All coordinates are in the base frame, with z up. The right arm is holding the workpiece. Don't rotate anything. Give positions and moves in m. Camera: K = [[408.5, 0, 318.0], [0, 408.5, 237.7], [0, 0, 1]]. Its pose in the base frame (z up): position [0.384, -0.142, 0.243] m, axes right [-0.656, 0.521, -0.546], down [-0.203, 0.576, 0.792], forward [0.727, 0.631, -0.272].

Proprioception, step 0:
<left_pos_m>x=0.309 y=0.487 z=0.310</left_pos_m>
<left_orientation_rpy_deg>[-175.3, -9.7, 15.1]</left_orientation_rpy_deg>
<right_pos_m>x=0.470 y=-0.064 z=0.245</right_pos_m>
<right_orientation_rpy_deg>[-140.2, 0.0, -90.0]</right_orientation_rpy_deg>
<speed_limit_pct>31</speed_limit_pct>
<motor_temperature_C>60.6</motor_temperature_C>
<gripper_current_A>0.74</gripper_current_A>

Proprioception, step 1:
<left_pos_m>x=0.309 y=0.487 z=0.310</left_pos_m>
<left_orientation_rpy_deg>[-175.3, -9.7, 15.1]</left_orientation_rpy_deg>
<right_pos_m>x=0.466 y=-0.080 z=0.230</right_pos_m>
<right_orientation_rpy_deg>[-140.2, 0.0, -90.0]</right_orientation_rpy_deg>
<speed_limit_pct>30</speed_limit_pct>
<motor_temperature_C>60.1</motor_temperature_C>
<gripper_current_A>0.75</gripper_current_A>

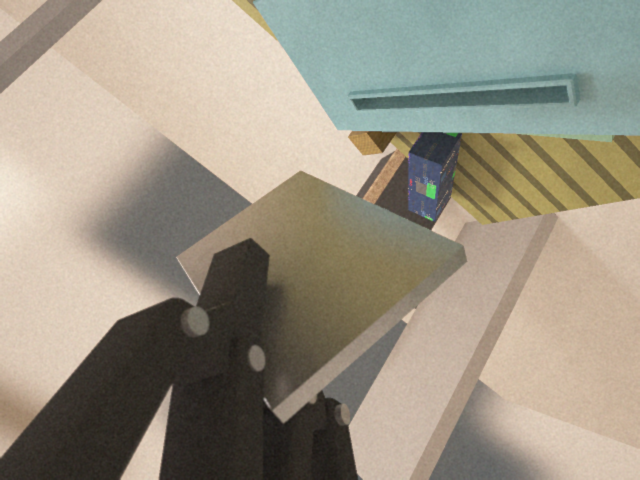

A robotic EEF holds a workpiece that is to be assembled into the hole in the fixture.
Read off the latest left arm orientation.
[-175.3, -9.7, 15.1]

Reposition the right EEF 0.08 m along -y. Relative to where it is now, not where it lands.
x=0.000 y=-0.080 z=0.000
